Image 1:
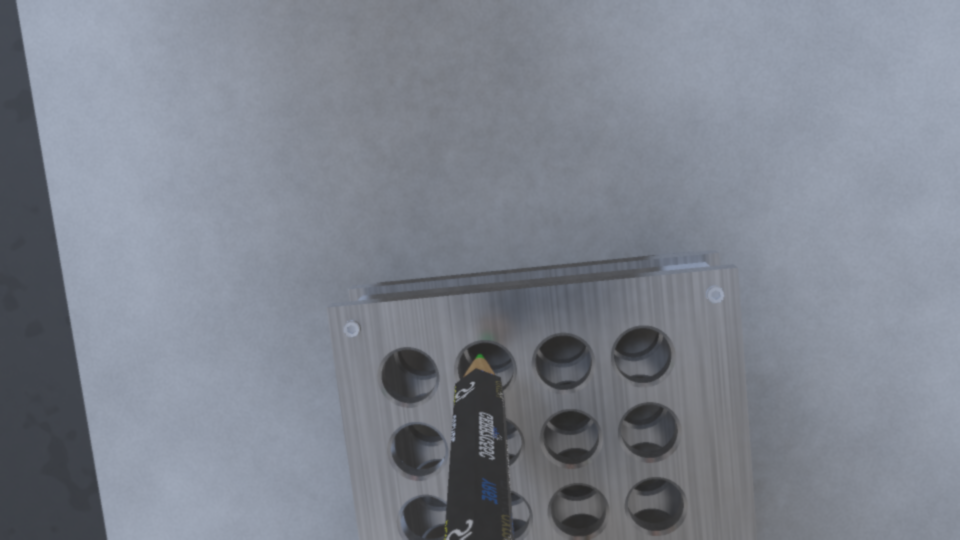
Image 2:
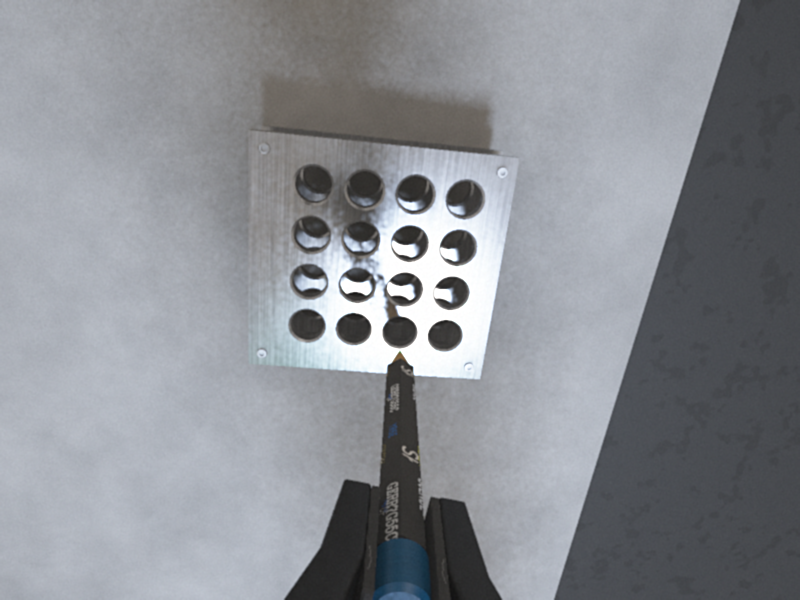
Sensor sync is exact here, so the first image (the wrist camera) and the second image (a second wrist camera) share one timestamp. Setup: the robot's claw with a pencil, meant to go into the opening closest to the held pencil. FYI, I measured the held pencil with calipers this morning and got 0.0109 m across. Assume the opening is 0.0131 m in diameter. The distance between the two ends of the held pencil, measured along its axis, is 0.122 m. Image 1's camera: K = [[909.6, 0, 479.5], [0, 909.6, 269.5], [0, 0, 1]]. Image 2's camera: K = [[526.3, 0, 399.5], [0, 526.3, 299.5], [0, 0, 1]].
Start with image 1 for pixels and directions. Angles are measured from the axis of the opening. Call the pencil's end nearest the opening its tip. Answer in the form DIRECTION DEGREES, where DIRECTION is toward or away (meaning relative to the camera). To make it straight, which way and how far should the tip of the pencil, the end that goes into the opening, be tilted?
away 4
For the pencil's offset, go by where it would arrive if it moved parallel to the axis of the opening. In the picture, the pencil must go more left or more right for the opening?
More right
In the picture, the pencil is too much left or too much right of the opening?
Too much left
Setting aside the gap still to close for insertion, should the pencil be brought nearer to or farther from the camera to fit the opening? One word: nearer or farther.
farther
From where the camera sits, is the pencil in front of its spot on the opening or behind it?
in front
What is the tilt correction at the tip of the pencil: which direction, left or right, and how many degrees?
Right, 6°
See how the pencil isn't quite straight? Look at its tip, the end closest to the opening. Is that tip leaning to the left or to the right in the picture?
Left
